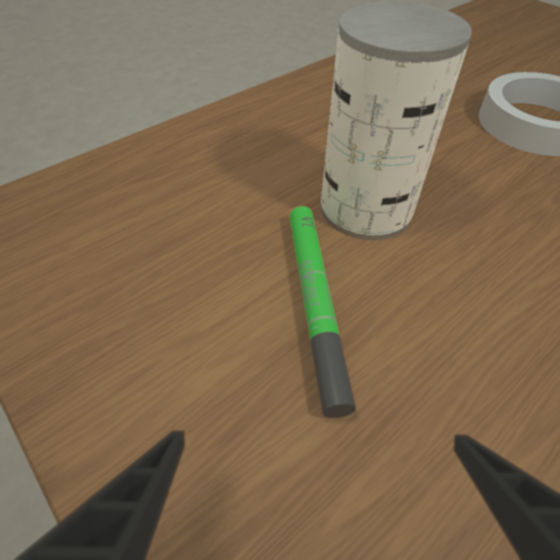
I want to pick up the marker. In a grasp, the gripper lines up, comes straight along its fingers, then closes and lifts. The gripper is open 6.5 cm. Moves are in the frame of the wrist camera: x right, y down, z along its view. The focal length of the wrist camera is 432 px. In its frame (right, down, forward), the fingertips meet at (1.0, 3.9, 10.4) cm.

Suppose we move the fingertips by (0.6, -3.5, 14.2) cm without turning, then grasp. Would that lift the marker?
No
